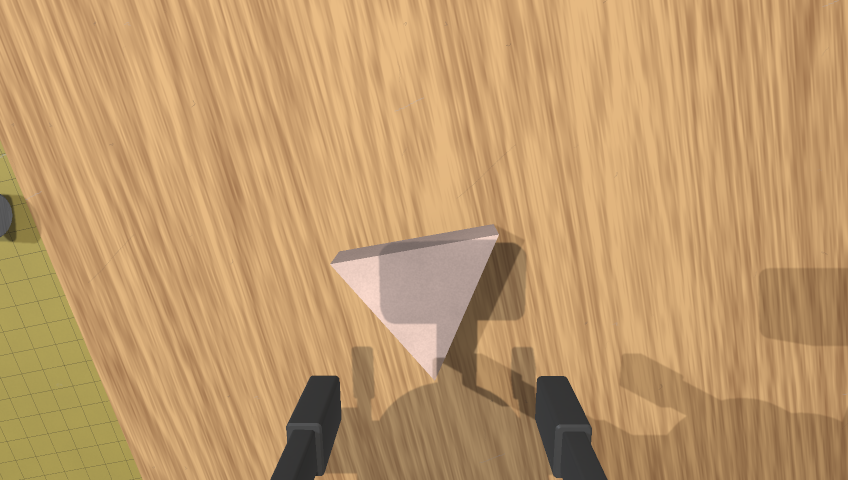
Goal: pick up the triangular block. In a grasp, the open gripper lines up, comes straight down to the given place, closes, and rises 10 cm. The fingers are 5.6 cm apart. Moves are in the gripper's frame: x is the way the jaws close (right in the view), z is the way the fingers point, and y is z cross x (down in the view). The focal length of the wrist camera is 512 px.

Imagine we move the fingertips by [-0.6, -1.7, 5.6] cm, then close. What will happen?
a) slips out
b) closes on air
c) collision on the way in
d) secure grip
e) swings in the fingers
c
